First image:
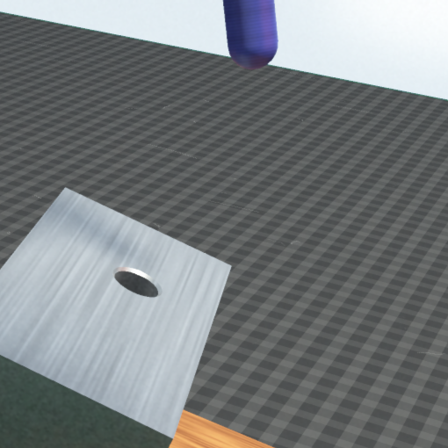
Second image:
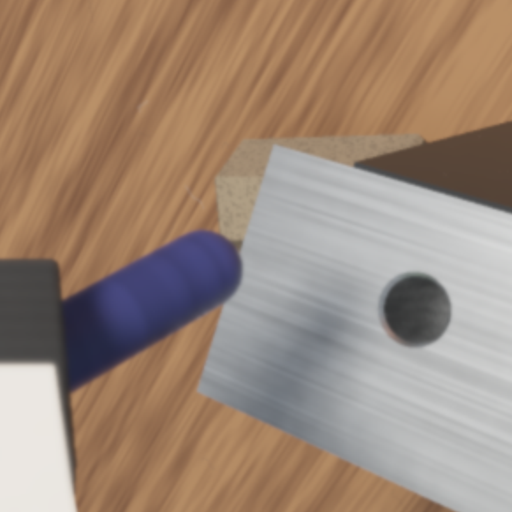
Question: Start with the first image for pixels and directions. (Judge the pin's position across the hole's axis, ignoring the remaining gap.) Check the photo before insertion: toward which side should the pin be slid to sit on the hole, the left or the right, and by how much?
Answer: The left, 3 mm

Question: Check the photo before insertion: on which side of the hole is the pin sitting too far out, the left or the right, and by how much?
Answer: The right, 3 mm

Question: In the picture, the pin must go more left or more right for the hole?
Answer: More left

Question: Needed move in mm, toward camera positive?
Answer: 3 mm

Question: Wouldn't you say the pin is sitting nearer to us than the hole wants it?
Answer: No

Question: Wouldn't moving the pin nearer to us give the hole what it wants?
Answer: Yes

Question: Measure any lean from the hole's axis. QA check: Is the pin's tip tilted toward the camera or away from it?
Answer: The tip is tilted 9° toward the camera.

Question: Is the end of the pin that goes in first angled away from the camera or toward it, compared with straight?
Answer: toward

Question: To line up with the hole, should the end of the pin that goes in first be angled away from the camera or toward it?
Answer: away

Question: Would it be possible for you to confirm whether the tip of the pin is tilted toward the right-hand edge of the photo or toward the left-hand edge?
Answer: It is tilted toward the right-hand edge.

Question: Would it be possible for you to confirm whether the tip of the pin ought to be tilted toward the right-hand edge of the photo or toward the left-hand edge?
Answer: It ought to be tilted toward the left-hand edge.
